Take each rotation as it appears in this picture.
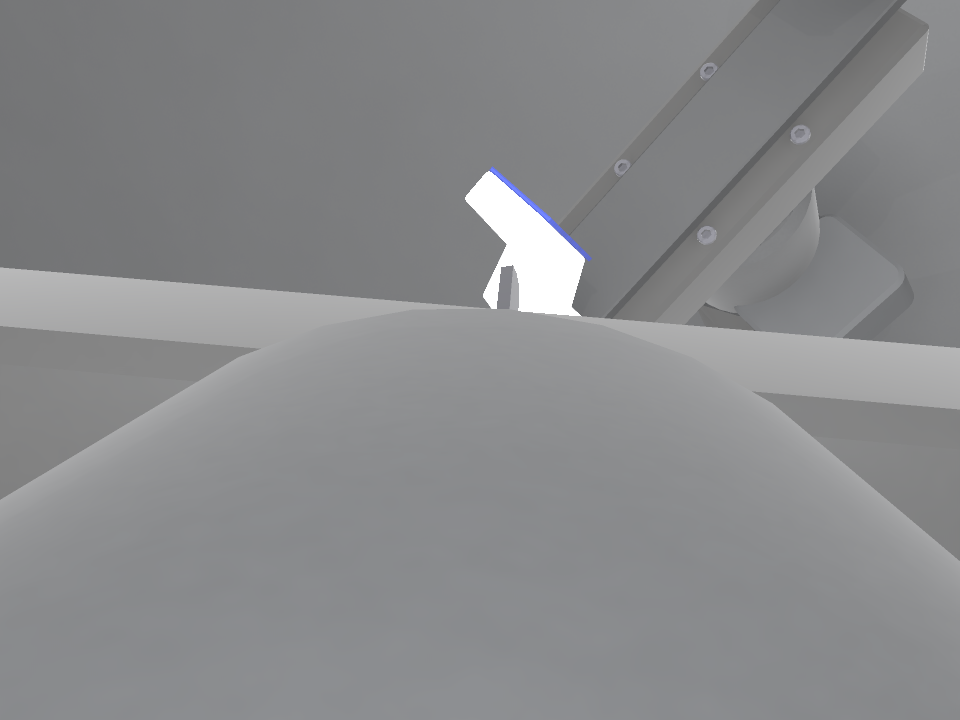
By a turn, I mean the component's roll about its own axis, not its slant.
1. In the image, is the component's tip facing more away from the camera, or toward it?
away
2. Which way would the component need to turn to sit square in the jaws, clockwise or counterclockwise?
clockwise
